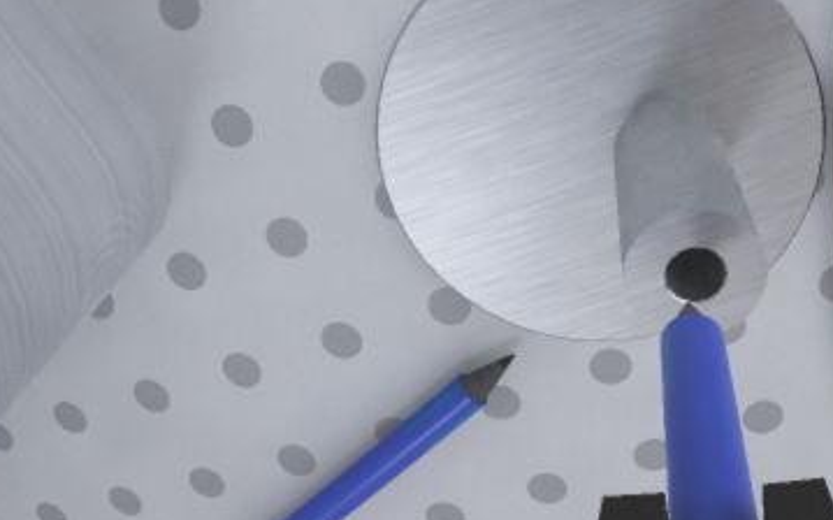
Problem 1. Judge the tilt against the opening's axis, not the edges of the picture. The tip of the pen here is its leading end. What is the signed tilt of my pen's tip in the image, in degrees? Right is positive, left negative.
2°

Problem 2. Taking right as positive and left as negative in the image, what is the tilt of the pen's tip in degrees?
2°

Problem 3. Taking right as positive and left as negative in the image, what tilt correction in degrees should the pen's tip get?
-2°

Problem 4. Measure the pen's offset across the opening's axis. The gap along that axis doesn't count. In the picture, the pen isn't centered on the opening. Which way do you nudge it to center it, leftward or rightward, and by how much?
Rightward, 1.9 mm

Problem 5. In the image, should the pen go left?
No

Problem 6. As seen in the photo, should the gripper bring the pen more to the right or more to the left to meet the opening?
It should bring it more to the right.

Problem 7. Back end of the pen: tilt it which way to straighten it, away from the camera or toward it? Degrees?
Away from the camera, 5°

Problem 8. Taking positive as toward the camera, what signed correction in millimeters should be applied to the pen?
+0.9 mm

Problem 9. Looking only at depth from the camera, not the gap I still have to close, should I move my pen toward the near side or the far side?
Toward the near side.
